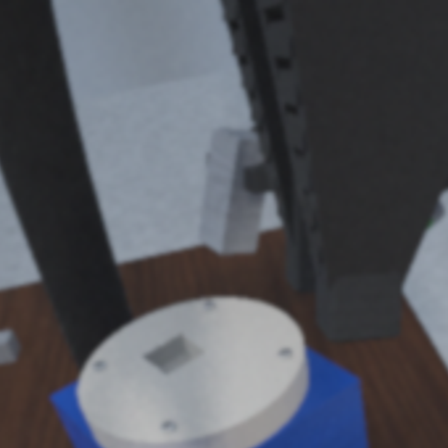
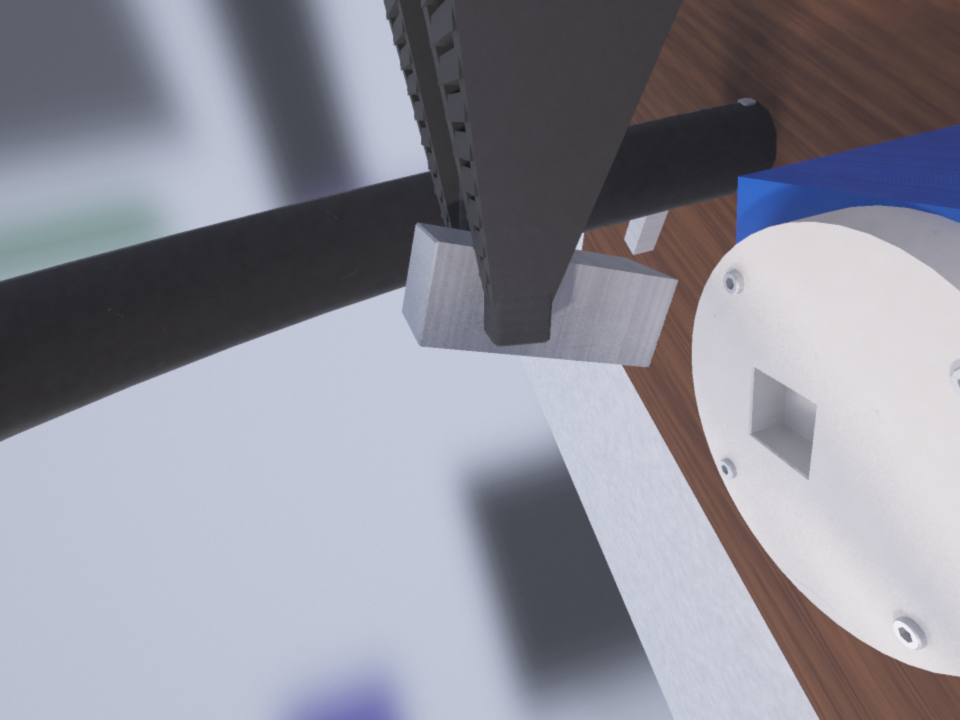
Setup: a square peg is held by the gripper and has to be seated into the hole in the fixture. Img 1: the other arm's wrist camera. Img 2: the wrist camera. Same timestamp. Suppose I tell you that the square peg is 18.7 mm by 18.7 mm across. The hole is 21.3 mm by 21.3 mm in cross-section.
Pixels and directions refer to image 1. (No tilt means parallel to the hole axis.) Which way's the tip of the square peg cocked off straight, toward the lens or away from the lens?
Toward
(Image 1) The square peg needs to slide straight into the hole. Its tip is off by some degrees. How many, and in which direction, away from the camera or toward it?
7 degrees, toward the camera.
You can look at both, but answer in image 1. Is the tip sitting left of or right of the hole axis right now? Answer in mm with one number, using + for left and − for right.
-35.6
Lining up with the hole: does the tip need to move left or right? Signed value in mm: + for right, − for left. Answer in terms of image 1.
-35.6
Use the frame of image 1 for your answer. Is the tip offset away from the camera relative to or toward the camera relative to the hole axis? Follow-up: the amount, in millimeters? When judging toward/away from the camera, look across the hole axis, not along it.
Away, 17.8 mm
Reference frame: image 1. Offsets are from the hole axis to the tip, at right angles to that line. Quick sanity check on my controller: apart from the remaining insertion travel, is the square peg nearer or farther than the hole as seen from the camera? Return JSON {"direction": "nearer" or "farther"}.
{"direction": "farther"}
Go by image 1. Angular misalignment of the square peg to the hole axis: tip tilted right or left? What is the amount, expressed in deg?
Left, 22 degrees
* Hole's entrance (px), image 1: x=174, y=353
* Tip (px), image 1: x=226, y=246
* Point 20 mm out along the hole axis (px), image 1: x=162, y=317
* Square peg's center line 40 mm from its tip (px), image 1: x=240, y=156
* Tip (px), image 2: x=639, y=310
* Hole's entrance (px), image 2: x=779, y=420
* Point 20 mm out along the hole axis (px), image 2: x=708, y=442
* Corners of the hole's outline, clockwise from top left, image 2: x=752, y=367, x=815, y=405, x=807, y=478, x=749, y=433
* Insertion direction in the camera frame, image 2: [0.96, -0.26, 0.13]
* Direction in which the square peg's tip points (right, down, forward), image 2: [0.94, 0.08, 0.34]
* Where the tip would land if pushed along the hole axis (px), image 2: x=787, y=271
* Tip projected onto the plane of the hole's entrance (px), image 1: x=242, y=312
